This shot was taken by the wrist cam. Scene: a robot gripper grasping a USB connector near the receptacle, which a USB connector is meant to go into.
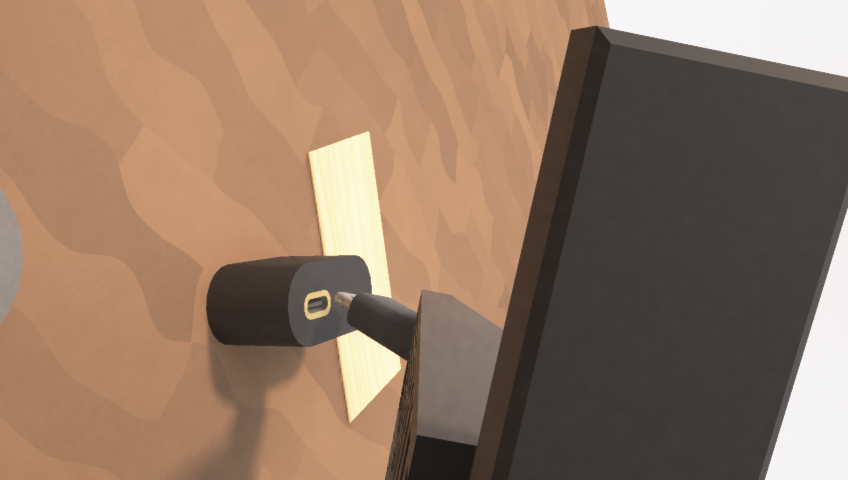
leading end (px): [349, 299]
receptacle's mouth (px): [317, 304]
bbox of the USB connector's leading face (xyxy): [333, 291, 364, 306]
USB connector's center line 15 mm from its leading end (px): [393, 324]
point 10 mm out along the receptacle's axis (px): [362, 304]
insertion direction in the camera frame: [-0.93, 0.03, 0.37]
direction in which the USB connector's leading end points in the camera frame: [-0.64, -0.28, 0.72]
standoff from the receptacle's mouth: 4.1 mm
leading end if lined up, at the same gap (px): [335, 304]
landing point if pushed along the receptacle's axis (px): [331, 298]
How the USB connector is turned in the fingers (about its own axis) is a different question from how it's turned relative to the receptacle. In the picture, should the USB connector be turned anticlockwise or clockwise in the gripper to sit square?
anticlockwise
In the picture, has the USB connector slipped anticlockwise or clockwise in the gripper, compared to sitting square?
clockwise
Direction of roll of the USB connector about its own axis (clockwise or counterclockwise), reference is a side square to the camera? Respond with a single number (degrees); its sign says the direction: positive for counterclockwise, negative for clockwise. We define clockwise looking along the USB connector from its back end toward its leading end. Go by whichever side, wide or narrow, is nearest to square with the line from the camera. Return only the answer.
15.5
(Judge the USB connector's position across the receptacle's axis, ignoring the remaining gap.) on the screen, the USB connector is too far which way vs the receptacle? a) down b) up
b
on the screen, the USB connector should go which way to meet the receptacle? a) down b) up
a
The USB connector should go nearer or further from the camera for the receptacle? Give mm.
Nearer, 6.1 mm.
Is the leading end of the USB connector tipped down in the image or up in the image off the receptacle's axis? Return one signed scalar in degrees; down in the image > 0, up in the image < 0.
-19.6
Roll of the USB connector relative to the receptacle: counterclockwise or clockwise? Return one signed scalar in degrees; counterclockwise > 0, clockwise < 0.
-10.7
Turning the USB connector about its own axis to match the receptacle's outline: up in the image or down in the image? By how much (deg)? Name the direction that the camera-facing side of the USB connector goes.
10.7° down
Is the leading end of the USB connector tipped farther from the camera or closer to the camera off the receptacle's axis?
farther
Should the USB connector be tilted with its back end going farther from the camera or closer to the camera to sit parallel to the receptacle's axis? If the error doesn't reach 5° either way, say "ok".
farther
